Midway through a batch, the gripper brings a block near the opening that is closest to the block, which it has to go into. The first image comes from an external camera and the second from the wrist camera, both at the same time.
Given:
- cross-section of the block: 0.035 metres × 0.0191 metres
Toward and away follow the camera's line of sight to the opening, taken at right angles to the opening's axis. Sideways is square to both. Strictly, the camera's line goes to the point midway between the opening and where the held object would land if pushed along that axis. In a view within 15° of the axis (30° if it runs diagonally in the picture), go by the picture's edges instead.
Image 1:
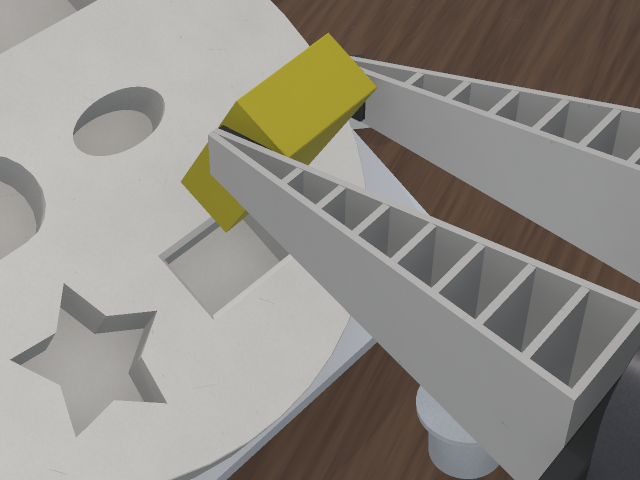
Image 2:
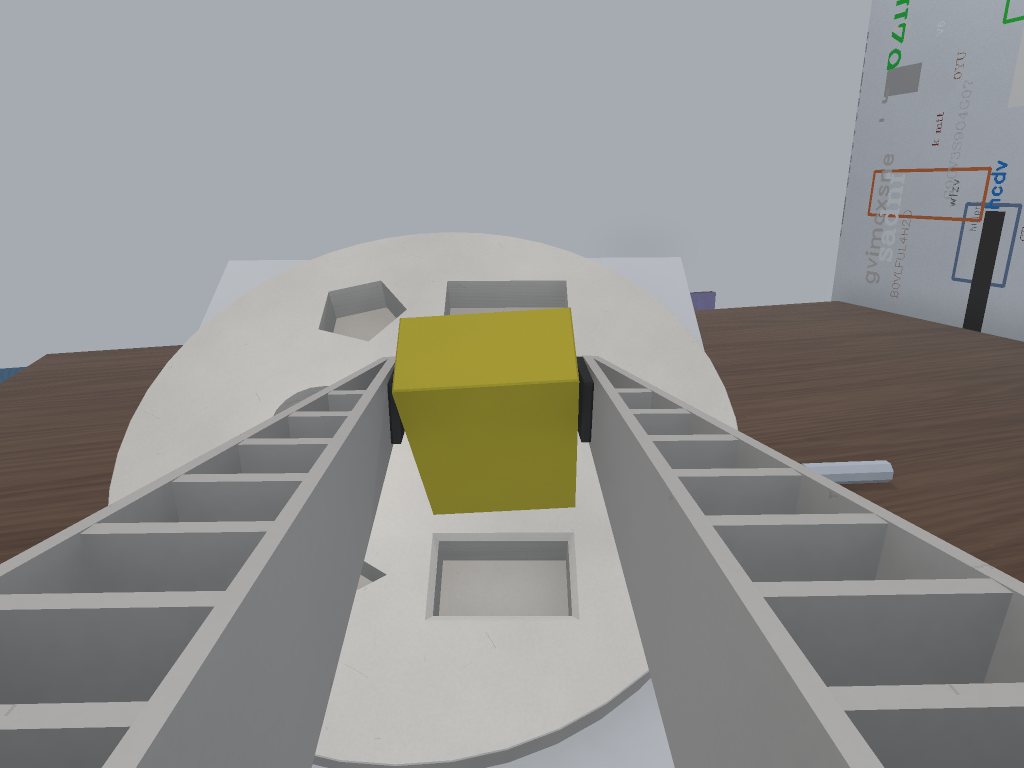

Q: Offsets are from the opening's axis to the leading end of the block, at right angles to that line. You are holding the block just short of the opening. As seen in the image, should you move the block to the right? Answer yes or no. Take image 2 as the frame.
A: No

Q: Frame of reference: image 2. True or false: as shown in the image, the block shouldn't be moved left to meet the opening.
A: False

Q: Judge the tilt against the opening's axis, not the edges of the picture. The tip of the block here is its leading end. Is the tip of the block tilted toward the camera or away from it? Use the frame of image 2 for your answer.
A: away

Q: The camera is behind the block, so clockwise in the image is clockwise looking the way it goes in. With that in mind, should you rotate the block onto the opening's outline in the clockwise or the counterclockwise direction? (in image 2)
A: Rotate it in the clockwise direction.

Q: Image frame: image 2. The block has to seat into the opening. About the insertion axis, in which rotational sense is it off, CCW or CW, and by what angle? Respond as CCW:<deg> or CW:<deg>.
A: CCW:2

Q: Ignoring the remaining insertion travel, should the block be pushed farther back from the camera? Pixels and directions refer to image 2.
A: No.

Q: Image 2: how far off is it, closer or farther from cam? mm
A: farther, 11.7 mm

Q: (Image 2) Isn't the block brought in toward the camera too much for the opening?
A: No

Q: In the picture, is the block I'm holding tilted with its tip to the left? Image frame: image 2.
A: No

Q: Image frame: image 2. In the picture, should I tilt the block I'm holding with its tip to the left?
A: Yes

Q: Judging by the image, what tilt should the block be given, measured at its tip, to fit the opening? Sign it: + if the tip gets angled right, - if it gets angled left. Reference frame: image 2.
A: -3°
